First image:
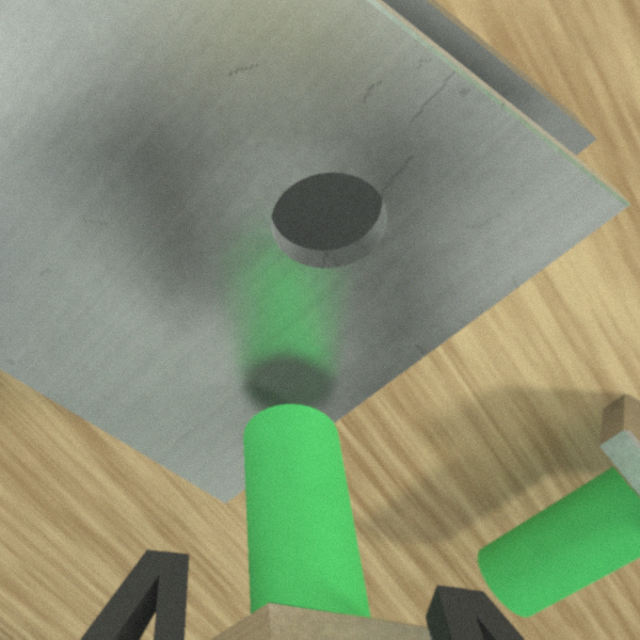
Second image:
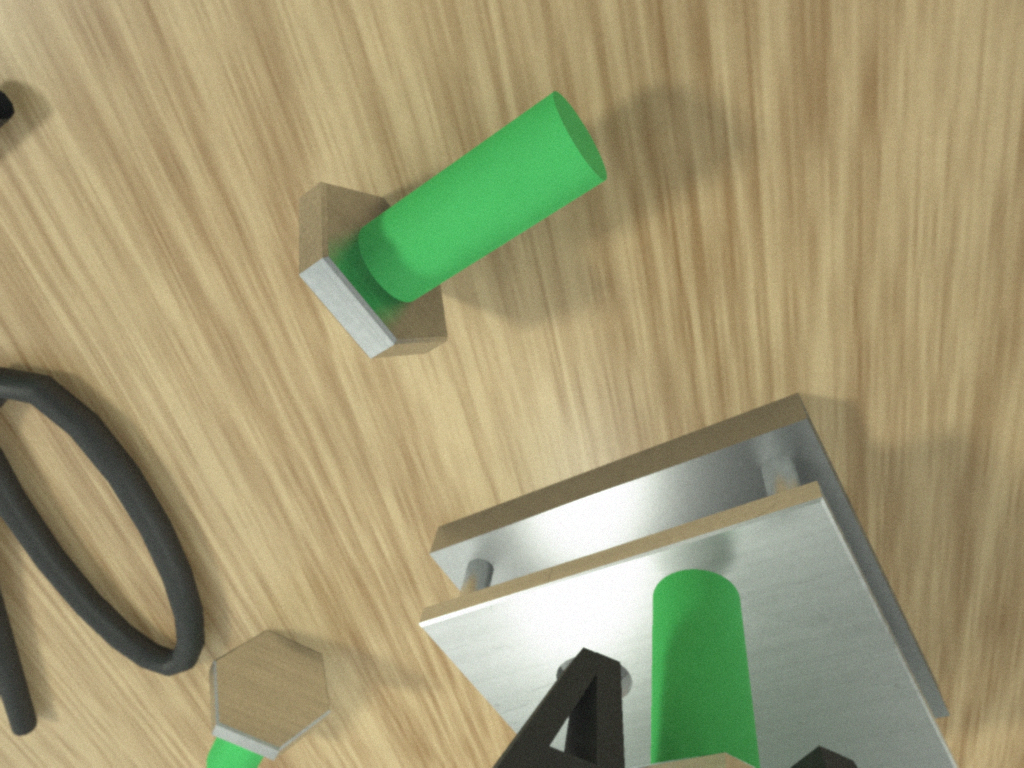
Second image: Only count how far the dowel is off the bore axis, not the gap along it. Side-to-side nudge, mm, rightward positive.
-15.3 mm
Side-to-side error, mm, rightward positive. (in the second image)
15.3 mm
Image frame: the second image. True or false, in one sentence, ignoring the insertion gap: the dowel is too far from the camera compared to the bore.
False, it is not too far from the camera.
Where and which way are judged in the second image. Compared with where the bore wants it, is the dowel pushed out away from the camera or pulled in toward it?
Pulled in
